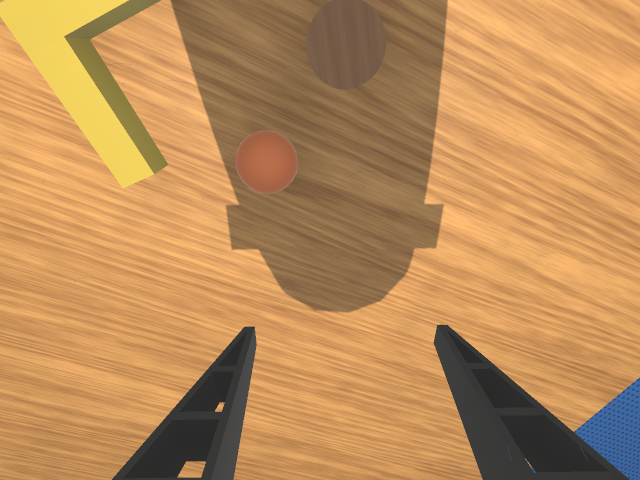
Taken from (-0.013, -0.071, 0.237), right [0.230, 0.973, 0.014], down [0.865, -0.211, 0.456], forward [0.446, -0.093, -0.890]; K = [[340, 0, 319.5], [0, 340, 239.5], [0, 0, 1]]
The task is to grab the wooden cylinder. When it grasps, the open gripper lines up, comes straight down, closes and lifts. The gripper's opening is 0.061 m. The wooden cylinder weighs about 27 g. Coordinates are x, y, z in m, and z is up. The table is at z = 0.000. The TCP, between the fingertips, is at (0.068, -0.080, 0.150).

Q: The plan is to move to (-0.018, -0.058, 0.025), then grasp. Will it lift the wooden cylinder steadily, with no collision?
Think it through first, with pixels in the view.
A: Open fingertips: (278, 49) and (390, 49)
Their height above the table: 0.025 m
Way in: clear.
The fingers overlap it by 0.008 m from their tips.
Width at the pads: 0.041 m
Once gripped, the pads press on it head-on.
Weight: about 27 g
Center of mass: (343, 47), 0.001 m horizontally from the middle of where it's gripped
The pads can hold that.
Answer: Yes
